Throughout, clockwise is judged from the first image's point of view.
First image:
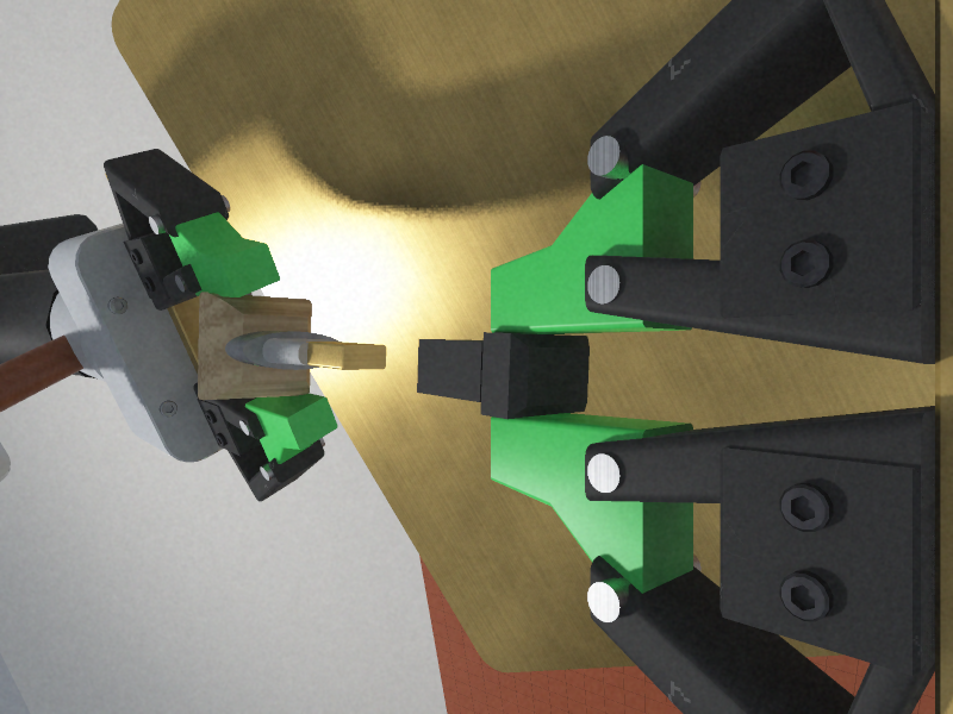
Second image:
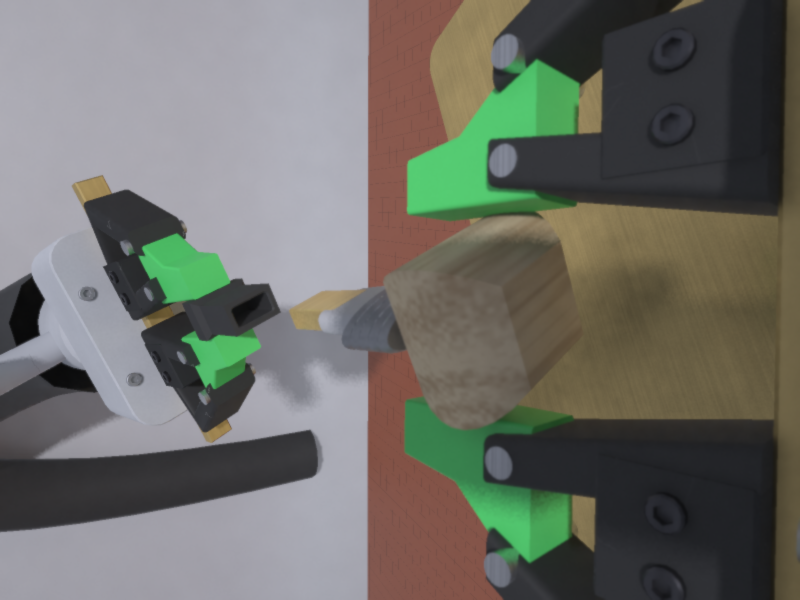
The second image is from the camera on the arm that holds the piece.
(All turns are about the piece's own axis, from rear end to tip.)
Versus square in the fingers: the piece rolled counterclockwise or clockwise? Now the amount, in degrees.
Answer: Clockwise, 25°
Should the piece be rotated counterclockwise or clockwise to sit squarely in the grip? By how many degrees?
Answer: Counterclockwise, 25°
